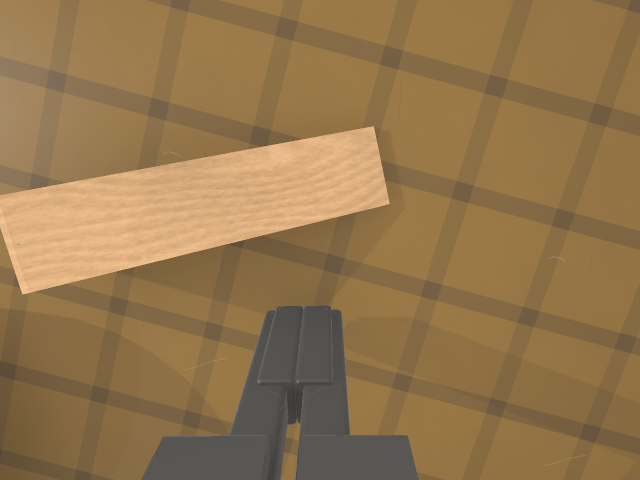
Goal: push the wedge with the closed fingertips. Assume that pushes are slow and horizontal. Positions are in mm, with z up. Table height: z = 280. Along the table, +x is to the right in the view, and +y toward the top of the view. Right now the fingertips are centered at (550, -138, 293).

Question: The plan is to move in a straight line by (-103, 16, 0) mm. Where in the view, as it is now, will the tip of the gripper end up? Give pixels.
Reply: (22, 279)

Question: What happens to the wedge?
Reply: It slides along with almost no turn.

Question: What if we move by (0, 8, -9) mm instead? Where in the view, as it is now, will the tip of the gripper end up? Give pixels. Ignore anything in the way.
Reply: (305, 295)
